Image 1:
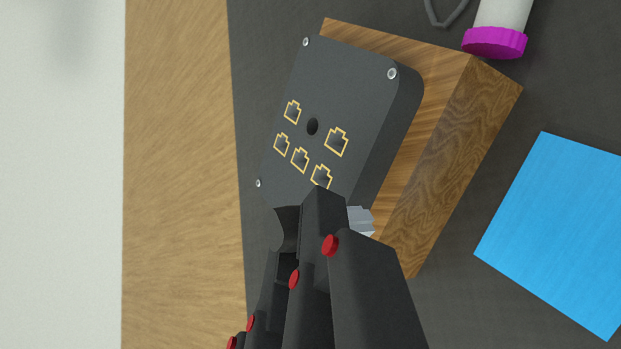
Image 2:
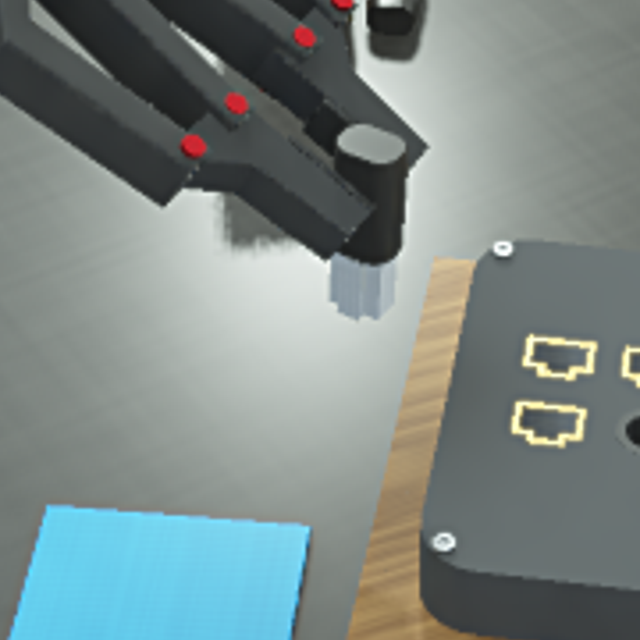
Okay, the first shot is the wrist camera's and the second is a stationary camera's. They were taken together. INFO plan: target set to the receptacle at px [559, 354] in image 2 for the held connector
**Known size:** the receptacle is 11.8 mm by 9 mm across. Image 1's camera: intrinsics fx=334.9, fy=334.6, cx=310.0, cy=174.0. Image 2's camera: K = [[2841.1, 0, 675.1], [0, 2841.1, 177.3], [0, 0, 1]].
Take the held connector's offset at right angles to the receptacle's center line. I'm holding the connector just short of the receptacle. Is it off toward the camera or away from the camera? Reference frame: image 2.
It's off away from the camera.
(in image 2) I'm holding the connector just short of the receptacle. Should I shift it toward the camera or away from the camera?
I should shift it toward the camera.
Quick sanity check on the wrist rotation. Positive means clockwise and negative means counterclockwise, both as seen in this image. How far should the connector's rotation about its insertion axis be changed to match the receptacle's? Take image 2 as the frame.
-20°
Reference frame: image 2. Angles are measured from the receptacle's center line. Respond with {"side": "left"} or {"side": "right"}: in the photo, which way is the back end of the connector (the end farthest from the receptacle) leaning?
{"side": "right"}
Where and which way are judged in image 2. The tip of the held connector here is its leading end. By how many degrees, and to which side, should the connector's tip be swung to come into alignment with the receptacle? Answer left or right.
2 degrees, right
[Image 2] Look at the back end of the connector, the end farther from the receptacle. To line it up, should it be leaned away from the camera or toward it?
Toward it
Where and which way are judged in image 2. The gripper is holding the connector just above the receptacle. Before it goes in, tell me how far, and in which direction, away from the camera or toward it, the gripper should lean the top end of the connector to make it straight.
3 degrees, toward the camera
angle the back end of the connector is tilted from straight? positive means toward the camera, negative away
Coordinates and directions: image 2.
-3°
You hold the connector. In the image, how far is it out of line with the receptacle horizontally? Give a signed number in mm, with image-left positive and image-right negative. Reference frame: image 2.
+41.2 mm
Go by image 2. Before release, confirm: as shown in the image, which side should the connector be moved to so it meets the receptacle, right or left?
Right
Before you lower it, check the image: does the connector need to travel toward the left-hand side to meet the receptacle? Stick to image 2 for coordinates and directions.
No
